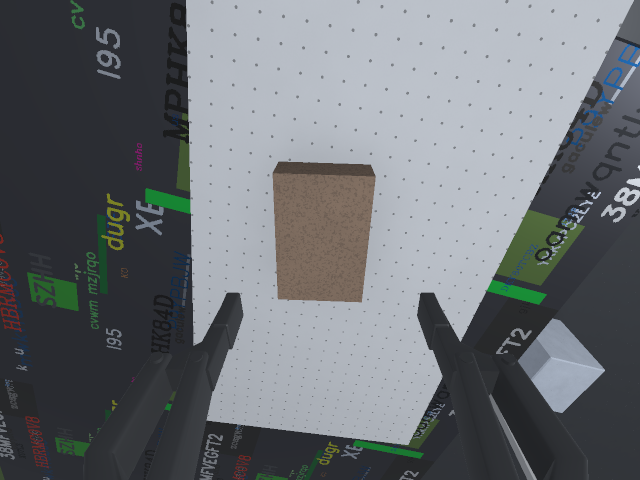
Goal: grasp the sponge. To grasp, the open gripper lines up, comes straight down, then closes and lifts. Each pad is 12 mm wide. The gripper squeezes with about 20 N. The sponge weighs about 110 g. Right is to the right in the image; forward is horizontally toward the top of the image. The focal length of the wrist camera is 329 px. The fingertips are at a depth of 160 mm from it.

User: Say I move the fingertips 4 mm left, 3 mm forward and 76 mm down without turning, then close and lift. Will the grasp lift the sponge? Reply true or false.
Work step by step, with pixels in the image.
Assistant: Open fingertips: [260, 230] and [385, 229]
Their height above the table: 7 mm
Way in: clear.
The fingers overlap it by 19 mm from their tips.
Width at the pads: 59 mm
Once gripped, the pads press on it head-on.
Weight: about 110 g
Center of mass: [322, 235], 1 mm horizontally from the middle of where it's gripped
The pads can hold that.
Answer: true

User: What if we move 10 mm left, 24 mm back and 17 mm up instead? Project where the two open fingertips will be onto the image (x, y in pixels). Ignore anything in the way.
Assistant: [219, 365] and [399, 366]

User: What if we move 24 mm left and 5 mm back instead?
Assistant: [194, 311] and [367, 311]
